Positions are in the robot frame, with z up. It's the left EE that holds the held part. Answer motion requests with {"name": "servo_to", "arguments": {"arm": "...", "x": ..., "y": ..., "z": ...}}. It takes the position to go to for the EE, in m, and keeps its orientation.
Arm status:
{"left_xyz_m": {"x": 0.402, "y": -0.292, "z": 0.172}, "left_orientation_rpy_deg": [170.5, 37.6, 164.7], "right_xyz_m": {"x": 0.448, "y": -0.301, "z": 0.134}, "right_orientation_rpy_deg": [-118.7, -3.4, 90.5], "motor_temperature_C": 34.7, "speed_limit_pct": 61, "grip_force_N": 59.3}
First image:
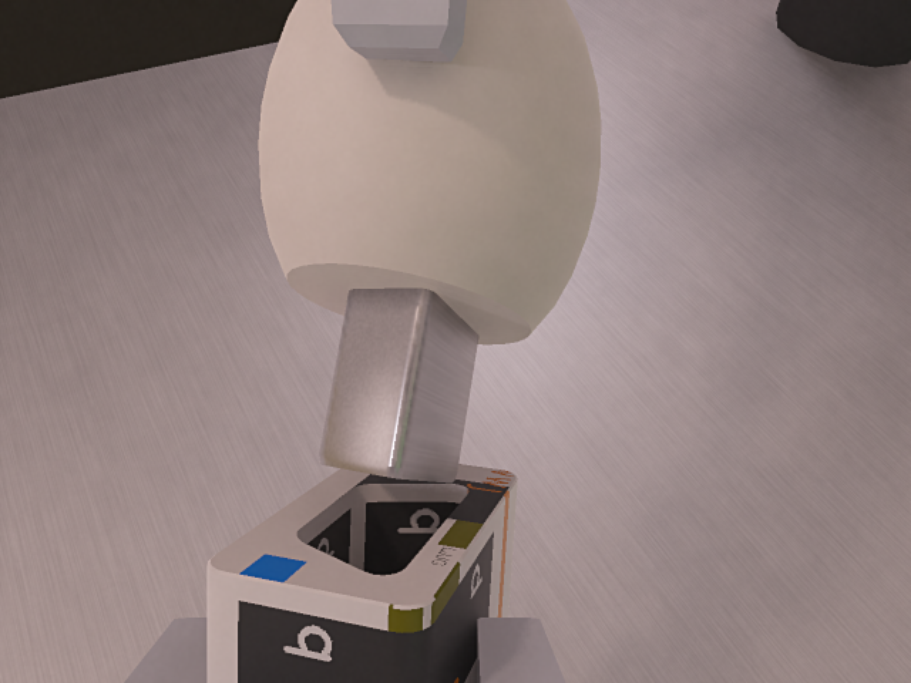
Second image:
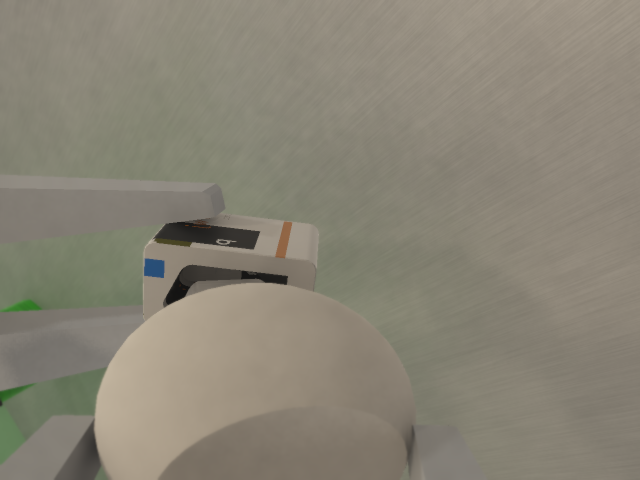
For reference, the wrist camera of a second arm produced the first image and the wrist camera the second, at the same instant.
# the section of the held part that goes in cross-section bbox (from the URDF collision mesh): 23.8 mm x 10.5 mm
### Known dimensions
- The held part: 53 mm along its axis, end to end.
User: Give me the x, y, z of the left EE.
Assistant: {"x": 0.402, "y": -0.292, "z": 0.172}

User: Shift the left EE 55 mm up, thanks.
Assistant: {"name": "servo_to", "arguments": {"arm": "left", "x": 0.402, "y": -0.292, "z": 0.227}}
